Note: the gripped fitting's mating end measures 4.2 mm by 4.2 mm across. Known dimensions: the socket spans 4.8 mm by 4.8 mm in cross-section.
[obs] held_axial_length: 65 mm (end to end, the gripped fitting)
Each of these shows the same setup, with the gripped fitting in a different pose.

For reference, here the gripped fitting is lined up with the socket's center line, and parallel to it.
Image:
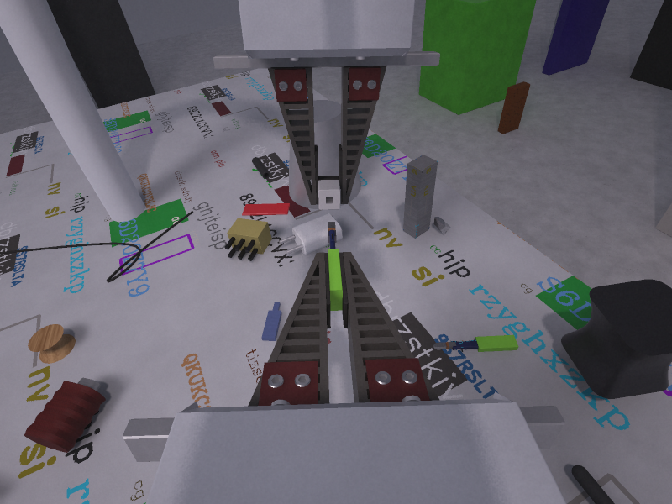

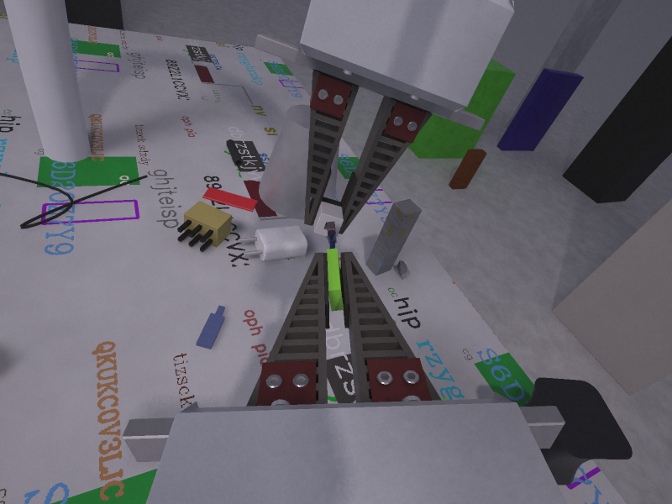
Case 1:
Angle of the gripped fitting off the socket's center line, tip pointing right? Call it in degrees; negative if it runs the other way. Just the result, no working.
0

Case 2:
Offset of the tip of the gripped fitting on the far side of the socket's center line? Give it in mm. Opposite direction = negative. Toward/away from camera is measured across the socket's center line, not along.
-3.8

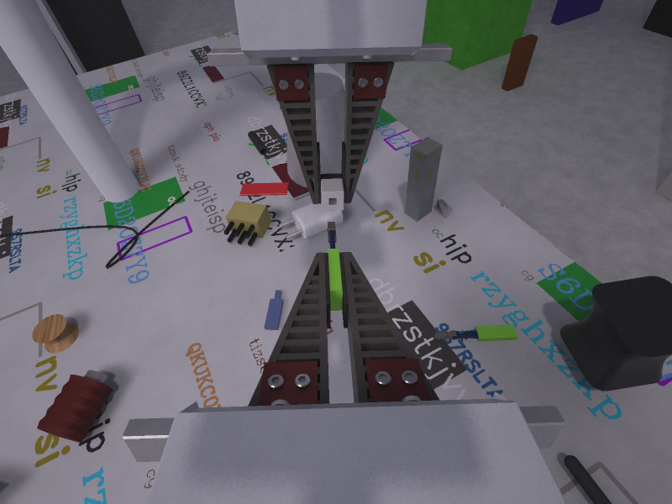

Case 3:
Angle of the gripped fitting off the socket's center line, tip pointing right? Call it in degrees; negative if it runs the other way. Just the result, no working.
0

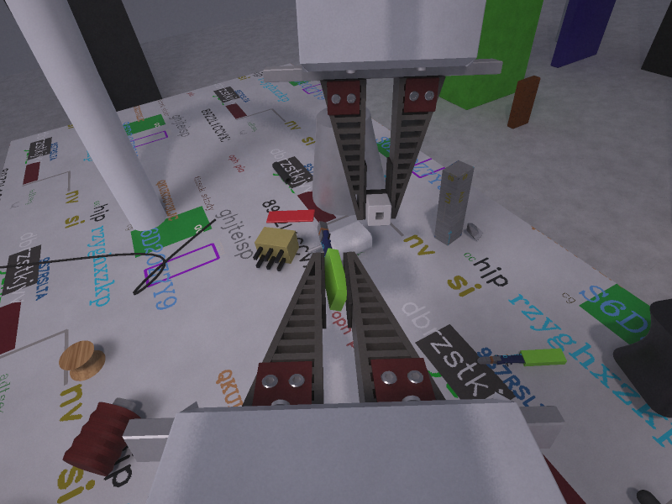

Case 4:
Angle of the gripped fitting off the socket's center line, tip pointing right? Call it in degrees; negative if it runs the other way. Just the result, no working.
-6

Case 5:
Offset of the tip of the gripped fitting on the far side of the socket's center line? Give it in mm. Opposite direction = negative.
-9.2

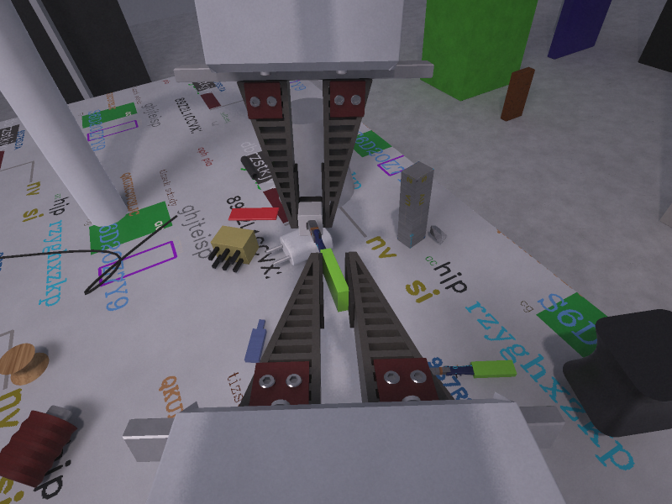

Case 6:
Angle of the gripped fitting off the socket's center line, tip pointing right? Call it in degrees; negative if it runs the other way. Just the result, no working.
-13

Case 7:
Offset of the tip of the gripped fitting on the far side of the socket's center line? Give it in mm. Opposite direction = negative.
-3.4
